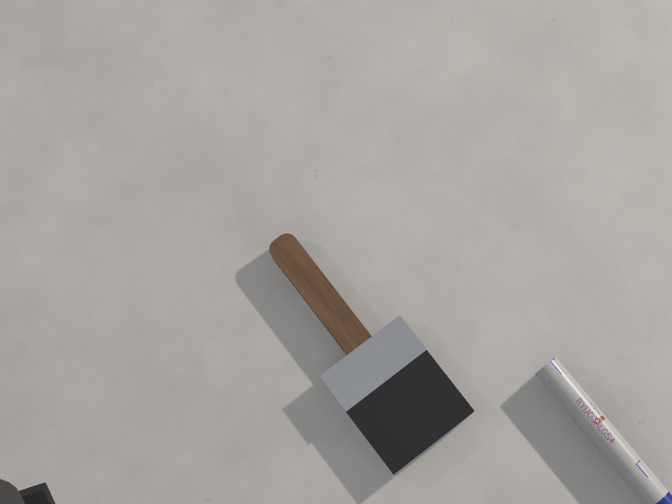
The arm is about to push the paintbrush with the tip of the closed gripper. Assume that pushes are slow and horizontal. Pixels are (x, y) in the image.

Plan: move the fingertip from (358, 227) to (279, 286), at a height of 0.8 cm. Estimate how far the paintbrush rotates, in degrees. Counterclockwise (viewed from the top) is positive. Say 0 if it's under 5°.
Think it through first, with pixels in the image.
In the image, it goes mostly left.
The center of mass is at (371, 361).
The push's line passes above the center of mass.
Pushing left, above the center of mass, turns it counterclockwise.
Answer: 22
